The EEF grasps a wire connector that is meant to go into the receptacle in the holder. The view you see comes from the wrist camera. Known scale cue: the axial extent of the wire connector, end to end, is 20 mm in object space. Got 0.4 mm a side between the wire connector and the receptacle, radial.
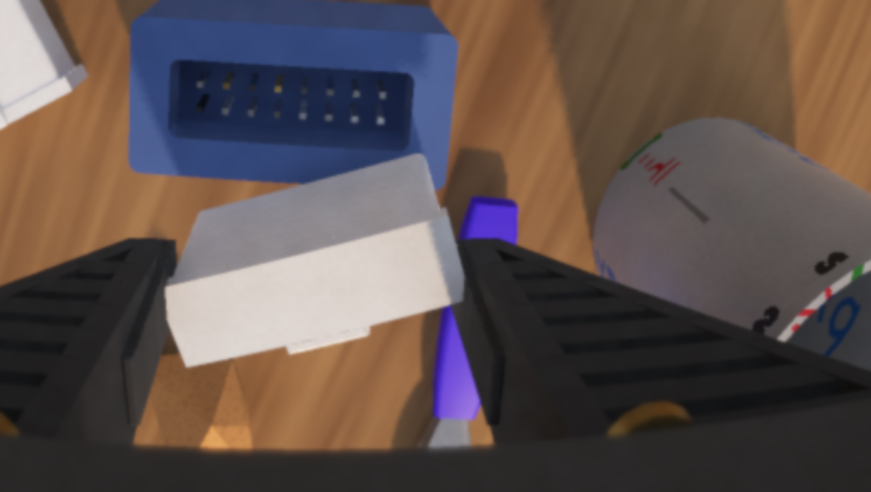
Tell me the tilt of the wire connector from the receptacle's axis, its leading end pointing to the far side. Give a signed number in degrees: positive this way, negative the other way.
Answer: -1

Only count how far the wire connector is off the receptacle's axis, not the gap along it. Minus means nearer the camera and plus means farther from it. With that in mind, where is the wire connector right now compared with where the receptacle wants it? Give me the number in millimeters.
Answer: +12 mm

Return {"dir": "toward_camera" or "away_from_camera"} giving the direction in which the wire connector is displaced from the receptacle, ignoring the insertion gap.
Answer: {"dir": "away_from_camera"}

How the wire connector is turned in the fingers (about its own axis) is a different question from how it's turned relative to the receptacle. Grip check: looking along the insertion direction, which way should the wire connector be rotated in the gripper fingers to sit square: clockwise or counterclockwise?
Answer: Clockwise

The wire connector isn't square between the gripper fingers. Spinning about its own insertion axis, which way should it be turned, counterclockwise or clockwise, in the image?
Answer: clockwise

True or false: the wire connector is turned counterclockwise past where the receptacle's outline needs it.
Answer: True

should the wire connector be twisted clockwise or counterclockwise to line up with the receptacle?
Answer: clockwise

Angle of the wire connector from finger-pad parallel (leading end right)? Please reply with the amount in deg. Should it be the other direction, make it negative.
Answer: 2

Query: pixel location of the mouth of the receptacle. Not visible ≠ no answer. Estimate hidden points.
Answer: (290, 106)

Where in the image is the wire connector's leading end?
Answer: (318, 215)

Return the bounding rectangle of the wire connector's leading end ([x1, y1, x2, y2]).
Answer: [196, 150, 442, 275]

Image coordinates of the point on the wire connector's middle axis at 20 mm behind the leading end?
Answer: (312, 295)

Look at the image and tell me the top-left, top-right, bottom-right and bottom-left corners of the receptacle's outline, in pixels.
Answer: (169, 58), (415, 73), (408, 151), (167, 137)

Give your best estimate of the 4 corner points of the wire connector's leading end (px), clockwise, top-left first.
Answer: (196, 211), (423, 150), (442, 217), (219, 275)

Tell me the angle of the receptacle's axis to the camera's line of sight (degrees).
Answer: 14 degrees

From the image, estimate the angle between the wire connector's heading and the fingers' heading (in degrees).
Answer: 2 degrees

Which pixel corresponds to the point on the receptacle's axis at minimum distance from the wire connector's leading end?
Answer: (289, 110)

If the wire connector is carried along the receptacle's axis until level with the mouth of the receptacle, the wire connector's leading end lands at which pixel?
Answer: (318, 209)
